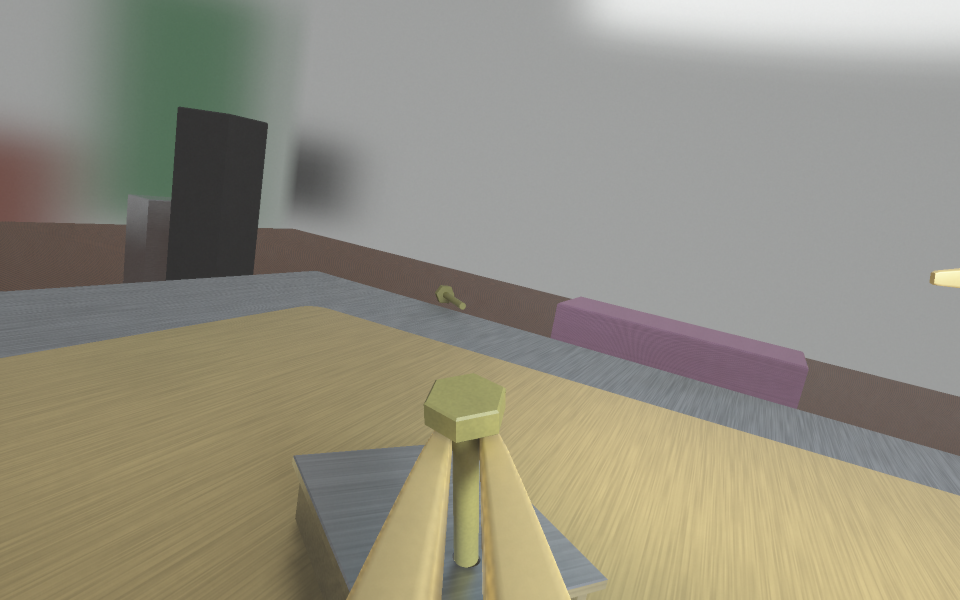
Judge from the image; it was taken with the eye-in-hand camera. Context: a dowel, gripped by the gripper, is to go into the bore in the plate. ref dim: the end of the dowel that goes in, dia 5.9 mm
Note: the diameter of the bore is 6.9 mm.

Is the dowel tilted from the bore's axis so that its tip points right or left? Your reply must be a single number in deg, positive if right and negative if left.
+8
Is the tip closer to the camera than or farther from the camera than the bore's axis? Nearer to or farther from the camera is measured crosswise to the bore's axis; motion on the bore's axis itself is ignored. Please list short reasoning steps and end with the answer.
Tip at (466, 557), bore at (466, 557)
Gap along the axis ≈ 0.9 mm
Pushed straight in, it lands at (465, 561)
Its miss has a component of 3.5 px closer to the camera
Scale that way ≈ 2.64 px/mm
Offset = 3.5 / 2.64 = 1.3 mm
Answer: Closer
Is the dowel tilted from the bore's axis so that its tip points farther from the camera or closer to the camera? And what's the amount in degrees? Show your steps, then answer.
If it were straight, the dowel would be seen about 55° from end-on
It's seen about 41° from end-on
Its top leans 55 - 41 = 14° closer to the camera, so its tip points farther from the camera
Answer: 14° farther
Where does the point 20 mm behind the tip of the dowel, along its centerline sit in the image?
(466, 493)
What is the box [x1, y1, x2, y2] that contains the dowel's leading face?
[453, 547, 478, 568]
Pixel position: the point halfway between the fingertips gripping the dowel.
(466, 428)
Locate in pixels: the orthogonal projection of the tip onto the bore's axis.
(467, 554)
